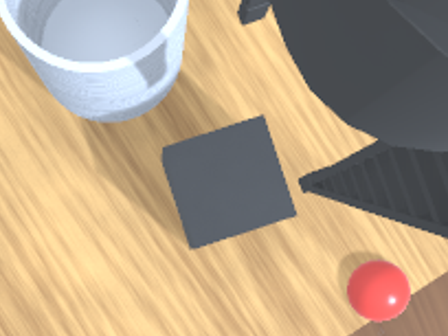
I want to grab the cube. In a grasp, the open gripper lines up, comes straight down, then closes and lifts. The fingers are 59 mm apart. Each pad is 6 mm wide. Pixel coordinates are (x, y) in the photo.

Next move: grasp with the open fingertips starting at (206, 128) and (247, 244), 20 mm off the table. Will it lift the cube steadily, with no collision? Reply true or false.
true
